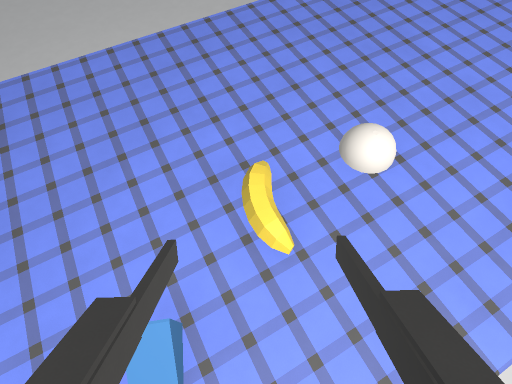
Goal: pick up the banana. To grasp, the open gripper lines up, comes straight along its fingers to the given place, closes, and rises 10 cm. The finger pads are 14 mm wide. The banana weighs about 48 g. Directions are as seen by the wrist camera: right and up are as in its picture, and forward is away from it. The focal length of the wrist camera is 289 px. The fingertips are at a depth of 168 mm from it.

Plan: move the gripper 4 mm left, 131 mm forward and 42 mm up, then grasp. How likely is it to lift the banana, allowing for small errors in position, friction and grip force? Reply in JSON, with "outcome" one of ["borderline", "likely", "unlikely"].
{"outcome": "likely"}

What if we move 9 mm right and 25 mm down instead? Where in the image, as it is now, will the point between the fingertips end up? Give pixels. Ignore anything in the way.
(272, 291)

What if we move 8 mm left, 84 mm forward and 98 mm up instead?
(246, 117)
